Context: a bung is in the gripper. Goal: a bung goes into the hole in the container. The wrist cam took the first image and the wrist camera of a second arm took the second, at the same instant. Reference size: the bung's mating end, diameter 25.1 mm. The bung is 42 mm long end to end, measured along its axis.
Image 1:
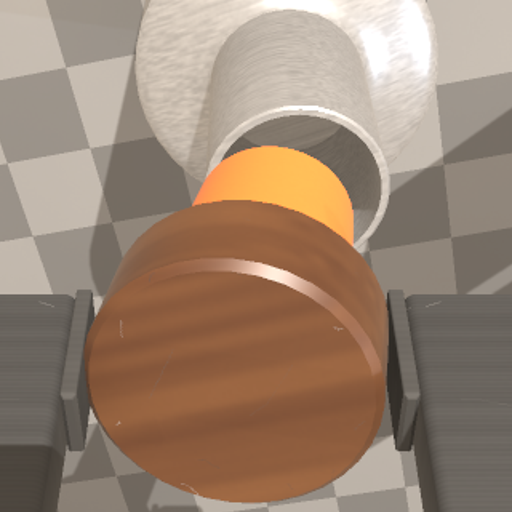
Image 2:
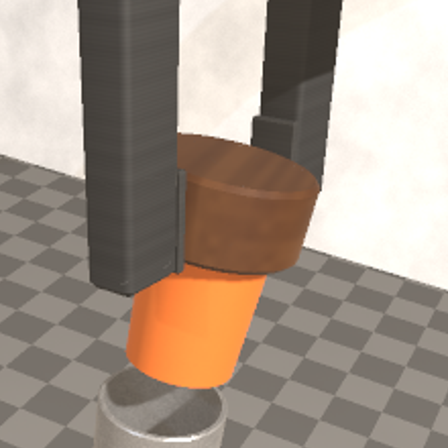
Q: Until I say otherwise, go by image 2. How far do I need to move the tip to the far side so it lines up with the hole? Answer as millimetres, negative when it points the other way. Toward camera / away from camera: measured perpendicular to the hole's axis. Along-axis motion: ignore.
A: -3.1

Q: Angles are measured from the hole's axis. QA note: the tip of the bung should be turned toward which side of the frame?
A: Right

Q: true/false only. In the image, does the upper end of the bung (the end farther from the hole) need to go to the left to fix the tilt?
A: true

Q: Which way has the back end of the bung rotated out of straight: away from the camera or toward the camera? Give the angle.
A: Away from the camera, 7°

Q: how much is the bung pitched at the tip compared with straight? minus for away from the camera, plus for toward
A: +7°
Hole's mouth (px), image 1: (297, 193)
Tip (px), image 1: (273, 219)
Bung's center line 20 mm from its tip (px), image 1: (255, 292)
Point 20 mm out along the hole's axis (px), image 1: (303, 262)
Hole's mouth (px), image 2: (163, 399)
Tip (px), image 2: (179, 360)
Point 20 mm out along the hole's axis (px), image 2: (175, 318)
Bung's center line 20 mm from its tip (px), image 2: (201, 271)
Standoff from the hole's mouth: 8.4 mm
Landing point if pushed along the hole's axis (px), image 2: (174, 392)
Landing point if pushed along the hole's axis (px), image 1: (272, 192)

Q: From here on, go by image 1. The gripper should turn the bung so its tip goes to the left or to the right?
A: So the tip goes to the left.

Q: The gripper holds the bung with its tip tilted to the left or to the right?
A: The tip is tilted to the right.
